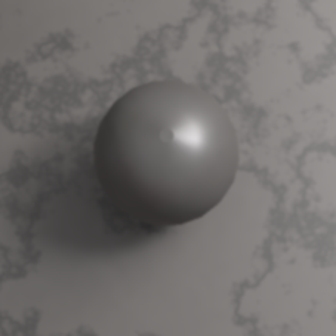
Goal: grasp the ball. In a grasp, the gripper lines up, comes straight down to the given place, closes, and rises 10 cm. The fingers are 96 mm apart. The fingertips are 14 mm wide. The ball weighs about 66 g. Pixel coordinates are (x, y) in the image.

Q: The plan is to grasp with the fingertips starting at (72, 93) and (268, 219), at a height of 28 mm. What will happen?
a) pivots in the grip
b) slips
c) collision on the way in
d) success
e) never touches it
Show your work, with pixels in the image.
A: Way in: clear.
The fingers overlap it by 31 mm from their tips.
Width at the pads: 58 mm
Once gripped, the pads press on it head-on.
Weight: about 66 g
Center of mass: (166, 153), 1 mm horizontally from the middle of where it's gripped
The pads can hold that.
Answer: d
